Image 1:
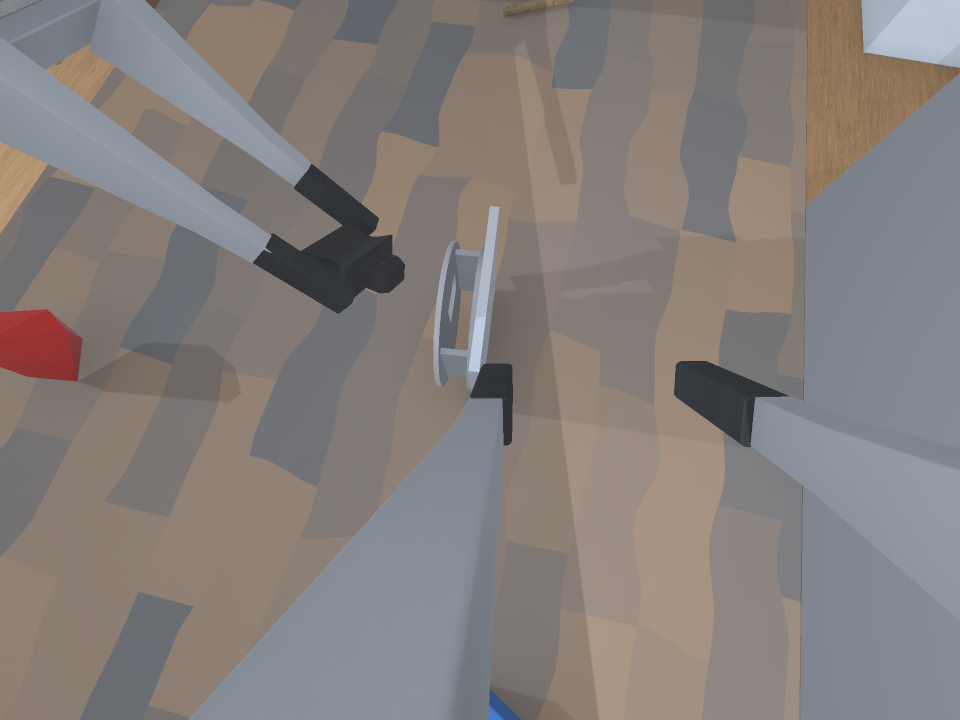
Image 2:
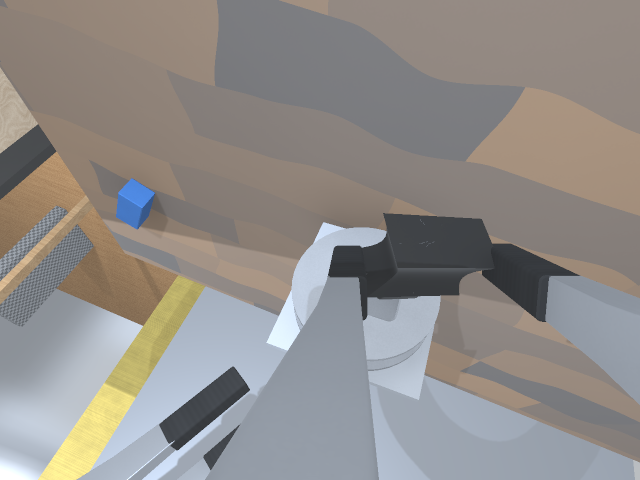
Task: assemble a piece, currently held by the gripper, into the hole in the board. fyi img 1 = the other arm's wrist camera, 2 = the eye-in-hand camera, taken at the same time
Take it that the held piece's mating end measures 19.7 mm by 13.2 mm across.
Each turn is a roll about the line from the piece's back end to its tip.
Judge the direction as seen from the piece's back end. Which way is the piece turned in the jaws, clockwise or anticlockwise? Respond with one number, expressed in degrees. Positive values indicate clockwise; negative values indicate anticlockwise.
-10
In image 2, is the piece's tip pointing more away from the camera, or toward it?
Away
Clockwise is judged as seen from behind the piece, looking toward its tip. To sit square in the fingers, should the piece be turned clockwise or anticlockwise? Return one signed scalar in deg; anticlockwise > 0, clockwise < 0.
-10
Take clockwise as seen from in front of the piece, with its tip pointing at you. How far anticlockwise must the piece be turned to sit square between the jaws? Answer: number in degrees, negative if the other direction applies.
10
